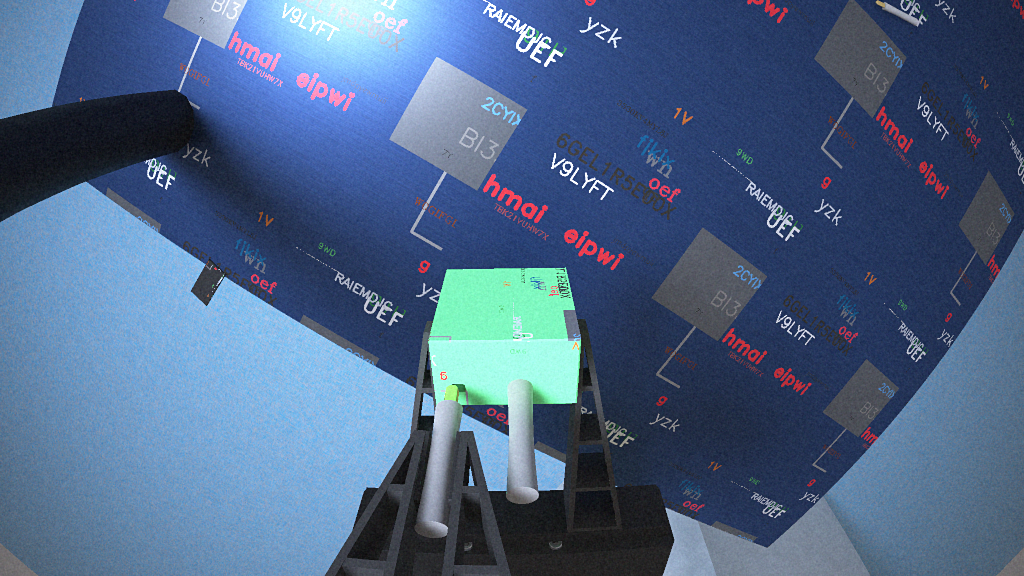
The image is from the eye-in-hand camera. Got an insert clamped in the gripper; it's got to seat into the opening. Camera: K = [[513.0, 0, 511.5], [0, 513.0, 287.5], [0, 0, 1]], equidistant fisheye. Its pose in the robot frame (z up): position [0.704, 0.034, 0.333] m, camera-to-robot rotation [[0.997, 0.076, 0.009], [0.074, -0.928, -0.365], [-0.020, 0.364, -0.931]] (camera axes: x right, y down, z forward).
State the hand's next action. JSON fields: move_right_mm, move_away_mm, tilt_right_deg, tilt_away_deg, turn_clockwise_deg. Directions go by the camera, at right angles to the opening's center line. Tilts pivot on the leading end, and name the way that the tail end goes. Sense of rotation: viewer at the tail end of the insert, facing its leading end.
{"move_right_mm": 1.6, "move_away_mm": 1.6, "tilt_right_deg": 0, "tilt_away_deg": 0, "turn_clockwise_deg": 0}
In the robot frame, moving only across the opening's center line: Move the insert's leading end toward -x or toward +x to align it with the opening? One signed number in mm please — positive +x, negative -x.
1.4
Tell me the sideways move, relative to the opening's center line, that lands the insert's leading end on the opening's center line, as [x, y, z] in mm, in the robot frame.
[1.4, -1.7, -0.2]
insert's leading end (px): (452, 387)
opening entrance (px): (458, 388)
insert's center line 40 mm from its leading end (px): (435, 499)
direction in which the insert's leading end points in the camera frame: [0.00, -0.46, 0.89]
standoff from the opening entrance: 2.0 mm
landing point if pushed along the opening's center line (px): (453, 382)
